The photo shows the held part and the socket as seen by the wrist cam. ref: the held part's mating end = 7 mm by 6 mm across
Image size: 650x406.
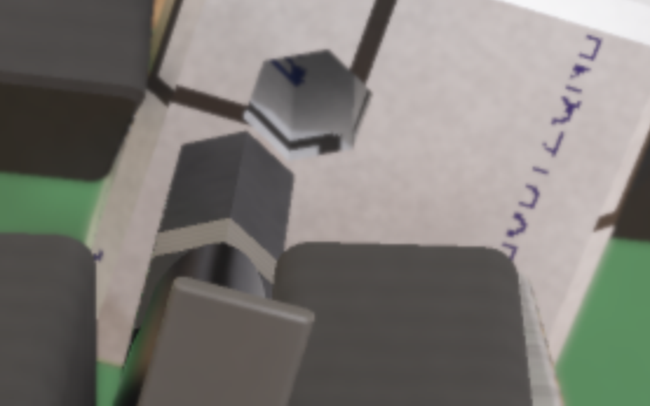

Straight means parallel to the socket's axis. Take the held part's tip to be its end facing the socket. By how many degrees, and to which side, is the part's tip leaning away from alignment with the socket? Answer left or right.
2 degrees, right

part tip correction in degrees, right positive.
-2

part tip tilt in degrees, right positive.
2

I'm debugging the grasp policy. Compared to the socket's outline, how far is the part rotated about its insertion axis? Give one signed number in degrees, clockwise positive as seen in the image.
-3°

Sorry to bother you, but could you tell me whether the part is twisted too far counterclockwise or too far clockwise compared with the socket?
Counterclockwise

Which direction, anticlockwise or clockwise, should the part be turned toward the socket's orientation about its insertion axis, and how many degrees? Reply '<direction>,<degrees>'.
clockwise,3

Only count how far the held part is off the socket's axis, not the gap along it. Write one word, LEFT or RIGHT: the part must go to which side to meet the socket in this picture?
RIGHT
